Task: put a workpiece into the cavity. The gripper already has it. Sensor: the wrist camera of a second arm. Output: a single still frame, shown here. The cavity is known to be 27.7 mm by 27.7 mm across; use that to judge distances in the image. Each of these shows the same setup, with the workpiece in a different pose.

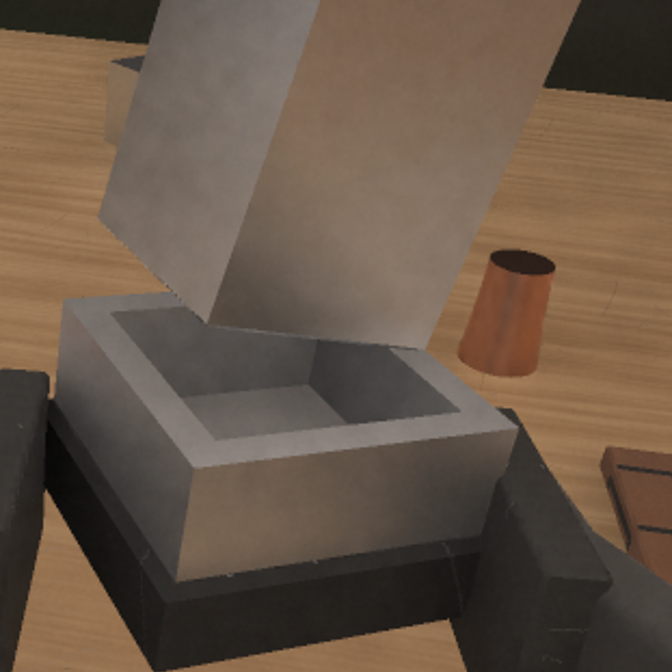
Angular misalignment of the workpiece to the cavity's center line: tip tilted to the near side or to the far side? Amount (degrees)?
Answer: near side, 7°

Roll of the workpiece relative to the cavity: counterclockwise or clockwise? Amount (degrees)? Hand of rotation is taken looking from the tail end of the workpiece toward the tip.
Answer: counterclockwise, 2°
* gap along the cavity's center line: 0.7 cm

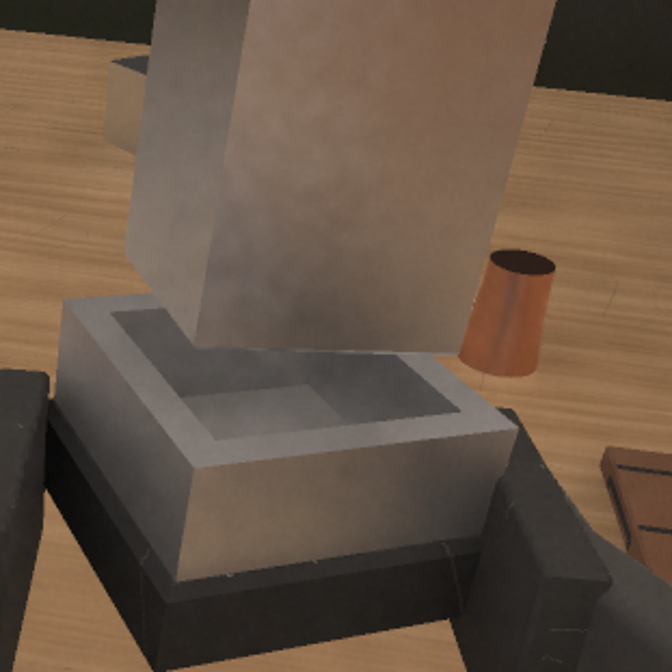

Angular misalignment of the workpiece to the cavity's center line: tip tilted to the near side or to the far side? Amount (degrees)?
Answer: near side, 6°

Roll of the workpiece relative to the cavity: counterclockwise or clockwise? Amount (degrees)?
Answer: clockwise, 9°
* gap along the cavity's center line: 0.8 cm
